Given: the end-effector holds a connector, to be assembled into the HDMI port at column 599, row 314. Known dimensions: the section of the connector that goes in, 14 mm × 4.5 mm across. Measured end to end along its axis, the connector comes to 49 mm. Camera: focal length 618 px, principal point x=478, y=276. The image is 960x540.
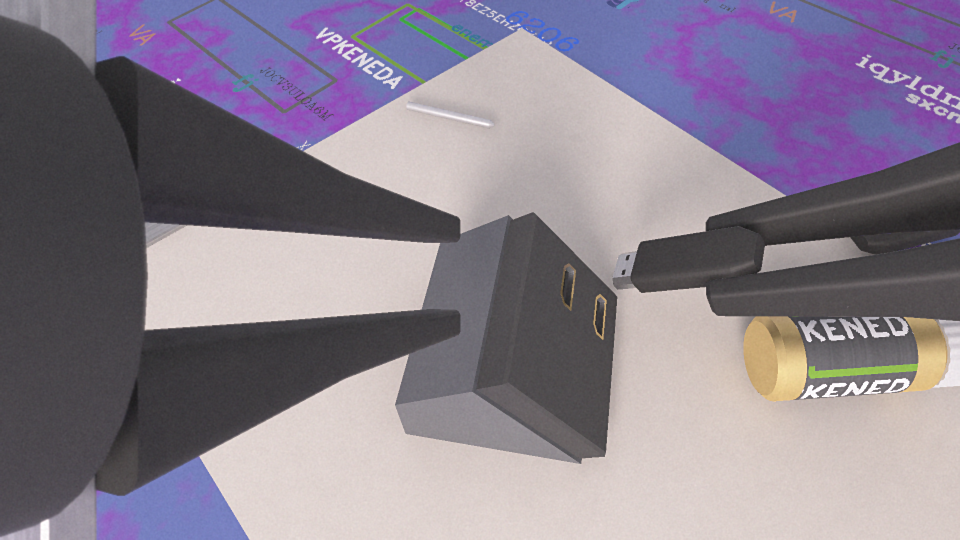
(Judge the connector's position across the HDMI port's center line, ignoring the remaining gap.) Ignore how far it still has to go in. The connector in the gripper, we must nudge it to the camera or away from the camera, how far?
To the camera, 12.1 mm.
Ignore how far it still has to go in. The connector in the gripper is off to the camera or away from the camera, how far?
Away from the camera, 12.1 mm.
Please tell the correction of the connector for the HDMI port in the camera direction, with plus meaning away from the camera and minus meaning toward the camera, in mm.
-12.1 mm
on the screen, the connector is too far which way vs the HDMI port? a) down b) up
b
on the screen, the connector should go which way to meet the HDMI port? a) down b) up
a
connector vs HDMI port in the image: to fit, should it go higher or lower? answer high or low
low
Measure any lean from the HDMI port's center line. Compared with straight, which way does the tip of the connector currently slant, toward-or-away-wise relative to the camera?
Away from the camera
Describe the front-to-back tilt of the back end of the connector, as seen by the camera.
Leaning toward the camera
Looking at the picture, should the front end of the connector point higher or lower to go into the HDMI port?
lower
